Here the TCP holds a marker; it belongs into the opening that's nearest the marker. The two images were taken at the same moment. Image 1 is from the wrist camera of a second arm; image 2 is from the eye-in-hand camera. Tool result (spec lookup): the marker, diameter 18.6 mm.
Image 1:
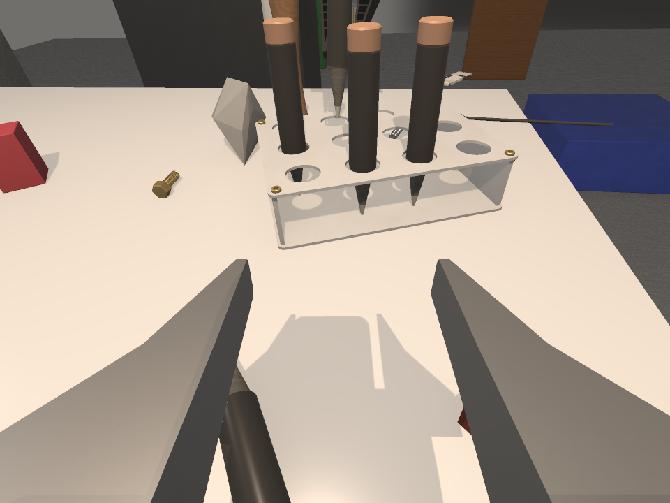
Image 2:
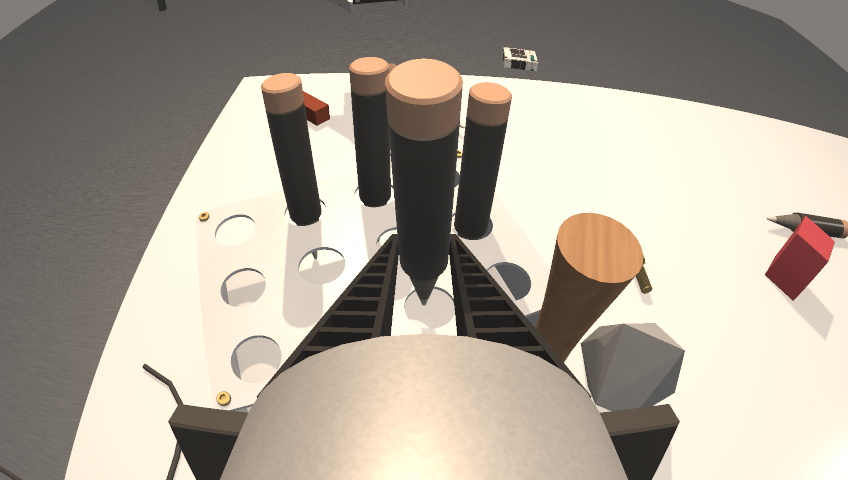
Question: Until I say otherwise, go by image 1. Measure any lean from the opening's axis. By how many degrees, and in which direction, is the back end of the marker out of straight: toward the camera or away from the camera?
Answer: 8°, away from the camera

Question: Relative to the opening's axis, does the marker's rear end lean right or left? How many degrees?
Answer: right, 3 deg

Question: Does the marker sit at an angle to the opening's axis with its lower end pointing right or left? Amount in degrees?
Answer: left, 3 deg
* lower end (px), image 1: (337, 118)
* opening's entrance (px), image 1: (334, 120)
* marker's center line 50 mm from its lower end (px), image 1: (338, 51)
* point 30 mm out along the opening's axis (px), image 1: (332, 83)
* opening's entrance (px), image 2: (430, 306)
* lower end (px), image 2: (423, 303)
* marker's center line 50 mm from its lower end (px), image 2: (423, 245)
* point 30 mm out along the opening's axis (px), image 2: (433, 266)
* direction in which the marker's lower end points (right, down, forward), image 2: [0.00, 0.55, 0.83]
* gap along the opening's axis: 2.1 mm
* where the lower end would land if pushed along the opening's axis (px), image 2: (423, 306)
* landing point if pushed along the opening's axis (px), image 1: (337, 120)

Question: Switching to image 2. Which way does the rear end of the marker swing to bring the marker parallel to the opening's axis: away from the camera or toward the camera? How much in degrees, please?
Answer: away, 9 deg

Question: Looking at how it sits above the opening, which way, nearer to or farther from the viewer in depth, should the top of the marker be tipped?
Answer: Away from the viewer
